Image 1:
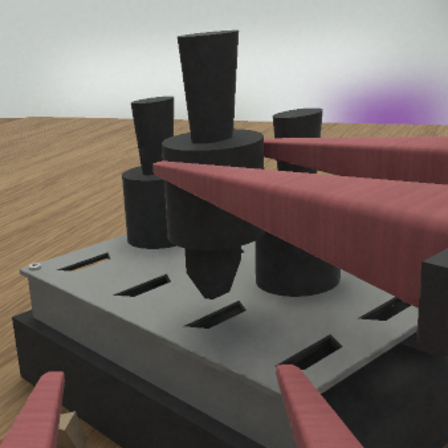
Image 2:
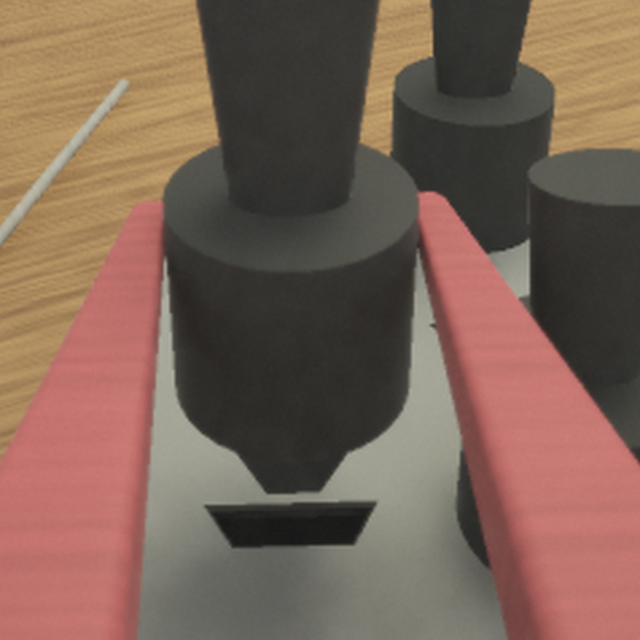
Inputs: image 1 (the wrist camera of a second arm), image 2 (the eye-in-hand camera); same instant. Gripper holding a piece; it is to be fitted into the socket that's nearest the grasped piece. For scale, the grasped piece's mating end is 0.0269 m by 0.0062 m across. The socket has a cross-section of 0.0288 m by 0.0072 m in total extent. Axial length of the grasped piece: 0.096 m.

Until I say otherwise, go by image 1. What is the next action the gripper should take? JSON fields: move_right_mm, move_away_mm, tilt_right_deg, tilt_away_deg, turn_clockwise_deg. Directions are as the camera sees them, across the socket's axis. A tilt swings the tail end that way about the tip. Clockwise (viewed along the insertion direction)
{"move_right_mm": 0.1, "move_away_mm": -0.3, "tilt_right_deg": 0, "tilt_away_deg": 0, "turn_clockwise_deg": 0}
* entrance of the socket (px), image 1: (219, 316)
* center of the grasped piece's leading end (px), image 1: (218, 294)
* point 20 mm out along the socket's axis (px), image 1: (218, 268)
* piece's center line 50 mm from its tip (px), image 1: (213, 167)
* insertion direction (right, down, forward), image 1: [0.07, 0.94, 0.33]
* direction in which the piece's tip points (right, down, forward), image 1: [0.07, 0.94, 0.33]
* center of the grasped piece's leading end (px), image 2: (293, 486)
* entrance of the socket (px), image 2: (292, 524)
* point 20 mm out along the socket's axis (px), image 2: (292, 440)
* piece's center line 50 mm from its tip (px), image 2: (290, 252)
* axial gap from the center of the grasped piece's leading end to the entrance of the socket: 8.9 mm
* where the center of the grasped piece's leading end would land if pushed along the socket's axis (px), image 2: (293, 522)
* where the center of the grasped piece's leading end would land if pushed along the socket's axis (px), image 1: (219, 315)
